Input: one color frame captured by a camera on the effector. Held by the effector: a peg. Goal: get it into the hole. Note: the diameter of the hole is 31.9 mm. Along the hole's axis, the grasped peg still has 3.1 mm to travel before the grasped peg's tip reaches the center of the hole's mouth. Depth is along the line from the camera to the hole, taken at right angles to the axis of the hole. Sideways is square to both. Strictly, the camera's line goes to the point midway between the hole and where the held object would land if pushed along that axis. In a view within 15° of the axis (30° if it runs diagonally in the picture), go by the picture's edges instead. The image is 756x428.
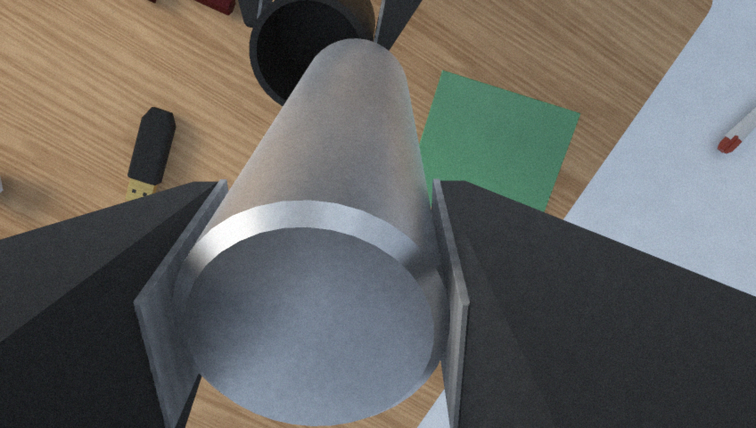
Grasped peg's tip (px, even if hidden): (356, 91)
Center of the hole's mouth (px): (309, 56)
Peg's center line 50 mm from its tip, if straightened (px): (342, 159)
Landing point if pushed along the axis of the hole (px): (356, 88)
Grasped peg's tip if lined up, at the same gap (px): (308, 59)

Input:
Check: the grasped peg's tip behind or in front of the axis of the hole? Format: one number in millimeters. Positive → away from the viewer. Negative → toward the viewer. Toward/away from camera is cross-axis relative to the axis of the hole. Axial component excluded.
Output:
3.7

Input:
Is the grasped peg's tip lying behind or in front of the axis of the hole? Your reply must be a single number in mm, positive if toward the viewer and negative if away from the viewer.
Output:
-3.7

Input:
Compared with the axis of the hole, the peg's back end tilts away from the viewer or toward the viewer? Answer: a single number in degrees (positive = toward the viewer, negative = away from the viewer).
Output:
4
